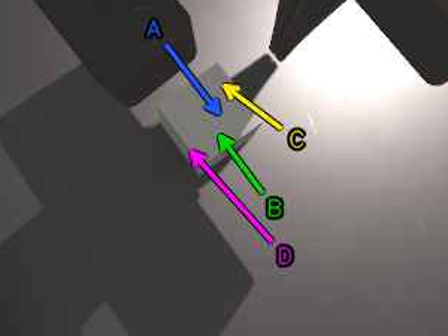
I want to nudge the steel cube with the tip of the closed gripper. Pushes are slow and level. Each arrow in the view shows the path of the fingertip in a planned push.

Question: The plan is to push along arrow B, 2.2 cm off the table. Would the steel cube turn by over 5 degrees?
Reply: No

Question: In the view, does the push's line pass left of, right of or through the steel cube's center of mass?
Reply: Through it

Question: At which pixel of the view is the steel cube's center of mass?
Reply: (207, 121)

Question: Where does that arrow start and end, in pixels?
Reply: From (261, 192) to (220, 136)
